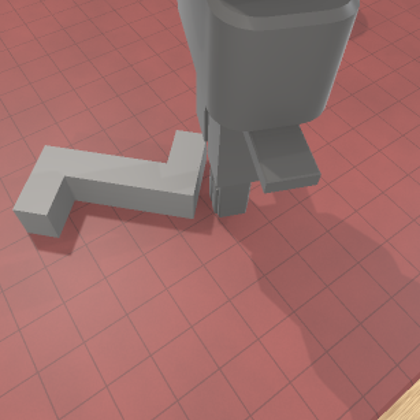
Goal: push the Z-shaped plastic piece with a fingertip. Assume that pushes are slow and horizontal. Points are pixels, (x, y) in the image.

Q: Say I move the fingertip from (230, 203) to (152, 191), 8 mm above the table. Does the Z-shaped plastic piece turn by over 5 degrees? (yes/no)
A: no

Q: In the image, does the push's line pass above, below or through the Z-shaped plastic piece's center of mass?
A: Through it

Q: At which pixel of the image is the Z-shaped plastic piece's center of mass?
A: (119, 182)
